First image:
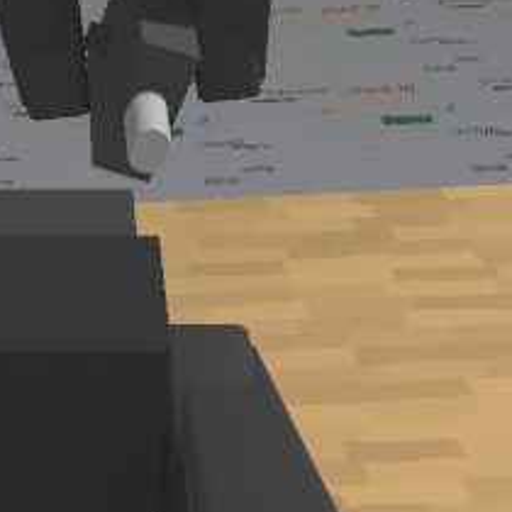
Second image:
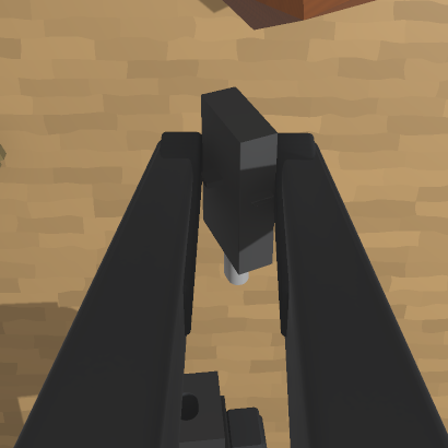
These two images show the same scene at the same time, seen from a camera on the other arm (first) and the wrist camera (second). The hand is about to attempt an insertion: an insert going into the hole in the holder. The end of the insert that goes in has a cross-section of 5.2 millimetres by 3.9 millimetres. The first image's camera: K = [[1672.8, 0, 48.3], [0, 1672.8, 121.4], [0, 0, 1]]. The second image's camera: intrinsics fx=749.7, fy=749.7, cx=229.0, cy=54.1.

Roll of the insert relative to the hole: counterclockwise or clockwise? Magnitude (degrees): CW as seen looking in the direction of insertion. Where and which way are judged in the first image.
19° counterclockwise
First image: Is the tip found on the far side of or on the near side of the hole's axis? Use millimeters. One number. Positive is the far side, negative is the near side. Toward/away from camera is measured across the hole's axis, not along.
5
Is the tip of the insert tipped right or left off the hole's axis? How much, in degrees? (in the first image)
0°
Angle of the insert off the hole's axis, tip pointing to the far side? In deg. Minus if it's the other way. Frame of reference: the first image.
0
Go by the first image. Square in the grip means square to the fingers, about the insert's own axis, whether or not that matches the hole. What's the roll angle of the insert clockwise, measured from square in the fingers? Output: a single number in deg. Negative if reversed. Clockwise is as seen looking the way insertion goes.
-26
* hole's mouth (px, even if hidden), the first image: (48, 267)
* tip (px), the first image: (149, 151)
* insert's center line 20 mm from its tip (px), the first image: (139, 64)
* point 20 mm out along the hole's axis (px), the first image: (48, 152)
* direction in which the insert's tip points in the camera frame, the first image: [0.00, 0.46, -0.89]
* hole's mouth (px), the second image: (186, 406)
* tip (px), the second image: (236, 275)
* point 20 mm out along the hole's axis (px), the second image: (183, 333)
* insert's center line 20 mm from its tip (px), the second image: (237, 187)
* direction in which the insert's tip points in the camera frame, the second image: [0.00, 0.88, 0.47]
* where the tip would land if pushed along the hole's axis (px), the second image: (235, 381)
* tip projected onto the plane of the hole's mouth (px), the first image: (168, 313)
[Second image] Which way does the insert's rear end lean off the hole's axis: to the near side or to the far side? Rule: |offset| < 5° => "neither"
neither
